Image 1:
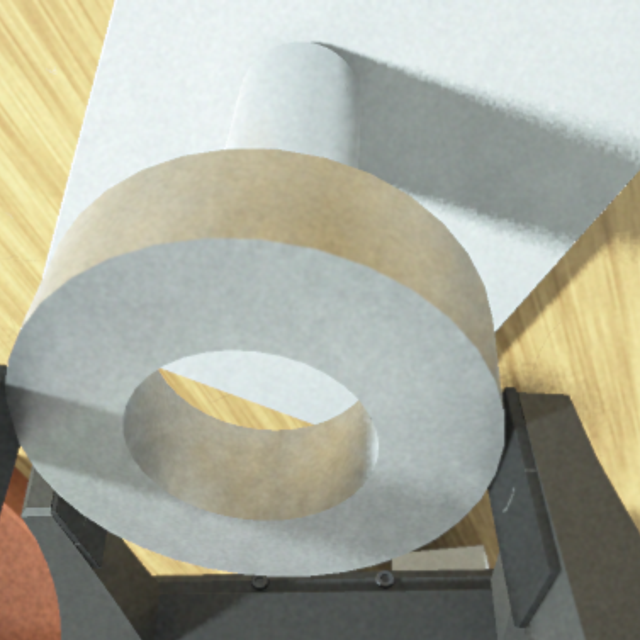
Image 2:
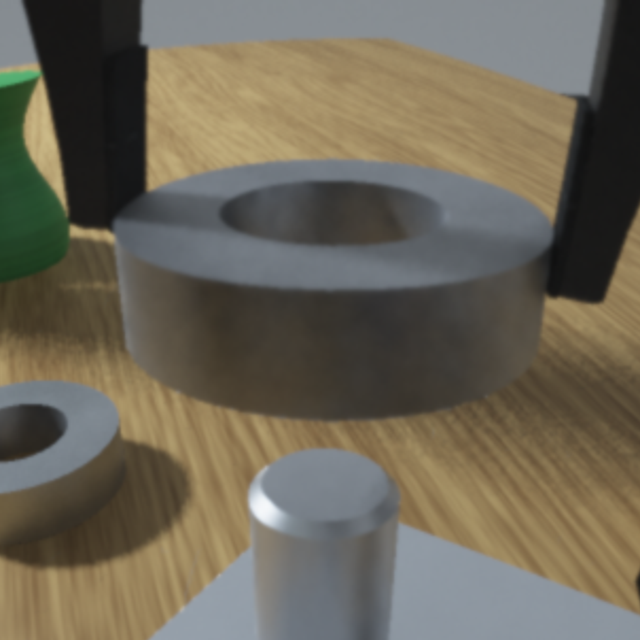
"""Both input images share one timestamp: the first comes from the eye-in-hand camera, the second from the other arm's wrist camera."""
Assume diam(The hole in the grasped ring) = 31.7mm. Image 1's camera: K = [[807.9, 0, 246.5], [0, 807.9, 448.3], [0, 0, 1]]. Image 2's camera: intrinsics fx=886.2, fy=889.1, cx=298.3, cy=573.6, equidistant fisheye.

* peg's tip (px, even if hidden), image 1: (277, 252)
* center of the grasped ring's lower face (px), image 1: (263, 352)
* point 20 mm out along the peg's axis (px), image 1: (265, 334)
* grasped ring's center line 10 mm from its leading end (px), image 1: (255, 405)
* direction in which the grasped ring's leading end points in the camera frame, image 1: [0.12, -0.76, 0.64]
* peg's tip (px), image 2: (324, 482)
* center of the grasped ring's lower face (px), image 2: (332, 318)
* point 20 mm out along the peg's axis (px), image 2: (325, 371)
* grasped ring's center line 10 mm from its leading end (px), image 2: (333, 254)
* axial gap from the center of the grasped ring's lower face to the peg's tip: 27.2 mm
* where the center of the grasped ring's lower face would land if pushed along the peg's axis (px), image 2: (330, 472)
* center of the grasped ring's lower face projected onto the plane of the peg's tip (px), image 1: (280, 236)
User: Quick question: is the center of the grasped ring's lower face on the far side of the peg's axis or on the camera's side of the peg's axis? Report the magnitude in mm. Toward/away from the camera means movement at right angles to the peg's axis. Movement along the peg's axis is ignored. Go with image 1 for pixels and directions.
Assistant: 3.2 mm to the camera's side
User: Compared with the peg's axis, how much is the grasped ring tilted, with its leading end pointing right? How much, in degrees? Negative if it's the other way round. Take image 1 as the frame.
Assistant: 0
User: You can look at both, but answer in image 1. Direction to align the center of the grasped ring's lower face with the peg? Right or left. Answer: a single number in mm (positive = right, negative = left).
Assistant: -0.1
